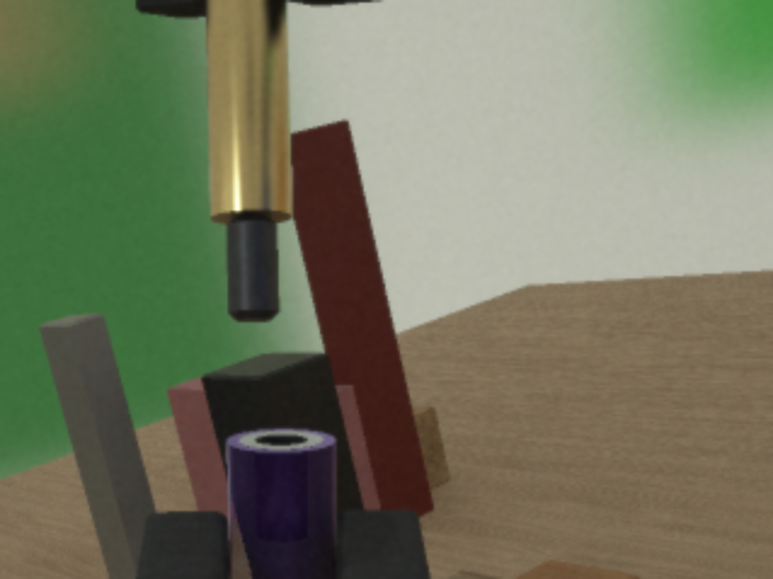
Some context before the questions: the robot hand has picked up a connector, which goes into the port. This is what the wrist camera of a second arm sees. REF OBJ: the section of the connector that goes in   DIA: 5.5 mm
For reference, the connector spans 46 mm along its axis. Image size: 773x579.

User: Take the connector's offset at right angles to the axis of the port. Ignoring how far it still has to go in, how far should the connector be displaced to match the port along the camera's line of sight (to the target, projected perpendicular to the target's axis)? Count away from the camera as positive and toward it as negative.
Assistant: +4.6 mm
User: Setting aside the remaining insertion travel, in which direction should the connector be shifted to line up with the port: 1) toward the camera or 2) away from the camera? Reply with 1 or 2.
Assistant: 2
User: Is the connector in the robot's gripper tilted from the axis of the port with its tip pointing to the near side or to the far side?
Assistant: Near side
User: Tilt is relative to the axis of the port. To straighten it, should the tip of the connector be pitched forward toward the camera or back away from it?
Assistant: The tip should be pitched back away from the camera.
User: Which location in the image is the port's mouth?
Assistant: (281, 440)
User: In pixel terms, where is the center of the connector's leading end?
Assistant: (254, 320)
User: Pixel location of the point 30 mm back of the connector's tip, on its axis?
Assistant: (247, 42)
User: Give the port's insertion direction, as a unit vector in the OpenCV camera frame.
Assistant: [0.02, 0.98, 0.20]
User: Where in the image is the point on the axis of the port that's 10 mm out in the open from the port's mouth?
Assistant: (280, 351)
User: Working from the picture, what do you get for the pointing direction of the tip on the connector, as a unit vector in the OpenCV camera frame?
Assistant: [0.02, 1.00, -0.04]
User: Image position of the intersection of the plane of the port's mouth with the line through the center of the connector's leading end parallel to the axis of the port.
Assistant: (255, 449)
